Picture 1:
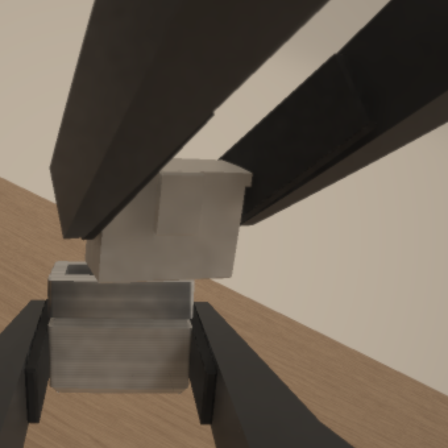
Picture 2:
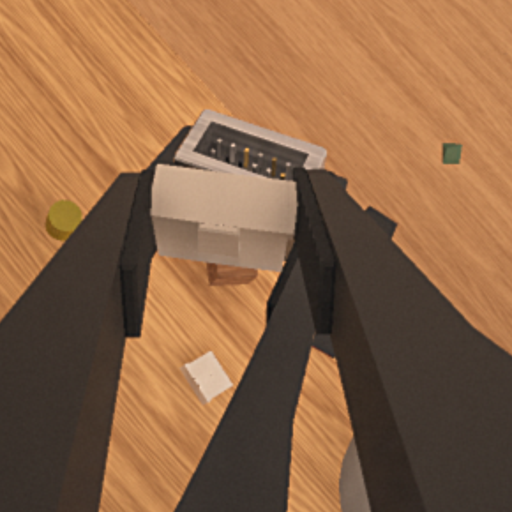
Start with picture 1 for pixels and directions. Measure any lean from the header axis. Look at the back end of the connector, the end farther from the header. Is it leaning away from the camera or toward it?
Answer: Toward it

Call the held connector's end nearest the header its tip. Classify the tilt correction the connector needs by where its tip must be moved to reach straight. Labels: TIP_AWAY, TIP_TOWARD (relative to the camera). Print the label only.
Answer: TIP_TOWARD

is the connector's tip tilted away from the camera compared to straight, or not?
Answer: yes

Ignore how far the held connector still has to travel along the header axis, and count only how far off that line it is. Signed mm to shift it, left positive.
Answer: 6 mm

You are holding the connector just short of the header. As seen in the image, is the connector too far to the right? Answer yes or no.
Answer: Yes

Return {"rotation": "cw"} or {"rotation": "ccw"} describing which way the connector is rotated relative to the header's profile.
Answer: {"rotation": "ccw"}

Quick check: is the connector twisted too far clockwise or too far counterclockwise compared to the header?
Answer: counterclockwise

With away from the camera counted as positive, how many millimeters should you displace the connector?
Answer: 25 mm

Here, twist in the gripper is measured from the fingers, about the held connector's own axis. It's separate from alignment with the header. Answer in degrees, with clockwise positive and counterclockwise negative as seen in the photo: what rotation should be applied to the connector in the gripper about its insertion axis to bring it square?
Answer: -9.6°

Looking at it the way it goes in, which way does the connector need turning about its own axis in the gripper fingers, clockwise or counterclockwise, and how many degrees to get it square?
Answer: 9.6° counterclockwise

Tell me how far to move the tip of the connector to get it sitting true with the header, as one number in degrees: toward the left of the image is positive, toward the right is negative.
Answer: -4.2°

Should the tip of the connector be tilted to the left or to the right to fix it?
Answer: The tip should be tilted to the right.

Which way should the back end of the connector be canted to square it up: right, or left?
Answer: It should be canted left.
